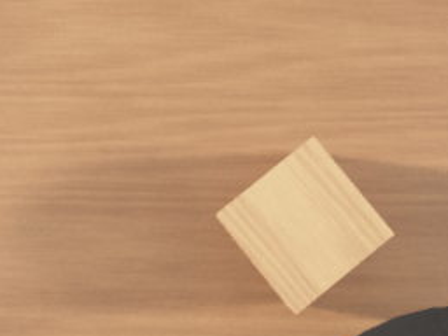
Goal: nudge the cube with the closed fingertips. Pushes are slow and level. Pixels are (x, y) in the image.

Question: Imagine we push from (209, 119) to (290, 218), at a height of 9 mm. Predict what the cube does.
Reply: It slides along with almost no turn.
